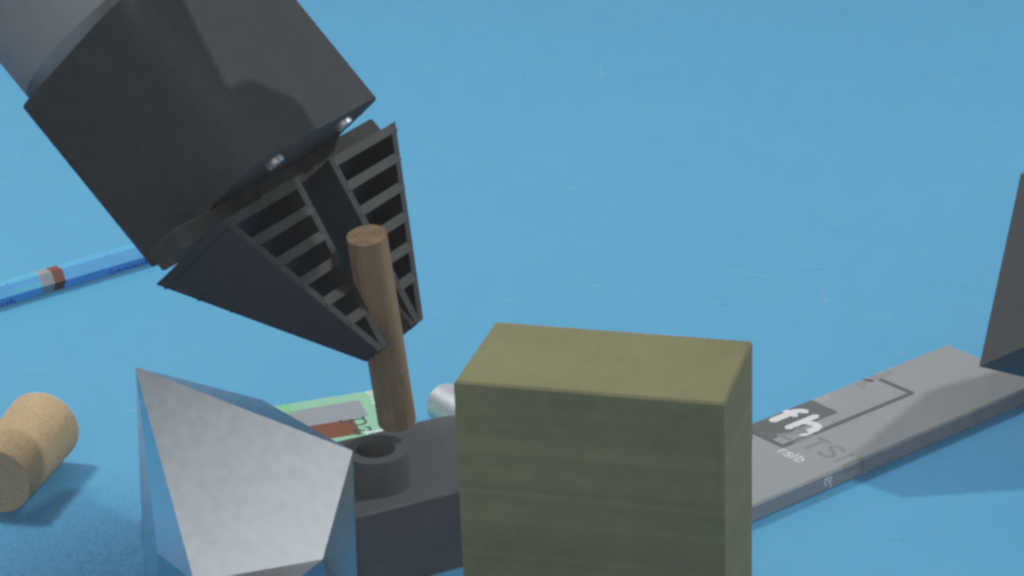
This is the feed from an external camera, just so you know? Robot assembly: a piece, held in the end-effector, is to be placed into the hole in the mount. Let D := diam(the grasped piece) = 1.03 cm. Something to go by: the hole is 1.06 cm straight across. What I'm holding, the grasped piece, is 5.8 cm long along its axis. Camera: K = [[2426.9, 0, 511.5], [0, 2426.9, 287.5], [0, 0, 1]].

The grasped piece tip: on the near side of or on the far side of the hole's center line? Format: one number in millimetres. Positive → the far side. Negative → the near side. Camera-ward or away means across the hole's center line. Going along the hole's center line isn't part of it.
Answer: 7

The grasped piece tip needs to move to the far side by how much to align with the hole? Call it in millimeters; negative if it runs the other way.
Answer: -7

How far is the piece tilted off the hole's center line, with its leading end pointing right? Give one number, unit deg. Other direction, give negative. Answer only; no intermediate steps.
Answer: 5

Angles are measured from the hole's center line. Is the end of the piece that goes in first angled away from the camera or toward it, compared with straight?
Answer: away

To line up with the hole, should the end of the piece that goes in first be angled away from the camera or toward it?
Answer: toward

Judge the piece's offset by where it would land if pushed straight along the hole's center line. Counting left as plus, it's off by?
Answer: -6 mm

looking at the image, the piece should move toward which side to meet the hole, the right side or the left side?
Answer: the left side

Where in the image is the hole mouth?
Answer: [375, 449]

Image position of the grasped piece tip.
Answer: [397, 420]

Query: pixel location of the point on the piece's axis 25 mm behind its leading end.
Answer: [384, 343]

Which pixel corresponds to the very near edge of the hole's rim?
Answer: [376, 458]

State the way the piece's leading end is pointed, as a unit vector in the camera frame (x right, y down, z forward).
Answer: [0.11, 0.84, 0.53]

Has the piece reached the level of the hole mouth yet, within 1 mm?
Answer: No

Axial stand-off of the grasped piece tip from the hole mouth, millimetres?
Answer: 5 mm

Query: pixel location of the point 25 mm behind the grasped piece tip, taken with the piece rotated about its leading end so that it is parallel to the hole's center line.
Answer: [391, 334]

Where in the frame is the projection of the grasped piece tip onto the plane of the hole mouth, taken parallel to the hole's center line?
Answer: [398, 436]

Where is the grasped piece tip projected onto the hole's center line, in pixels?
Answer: [374, 433]

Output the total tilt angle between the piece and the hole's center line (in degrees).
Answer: 11
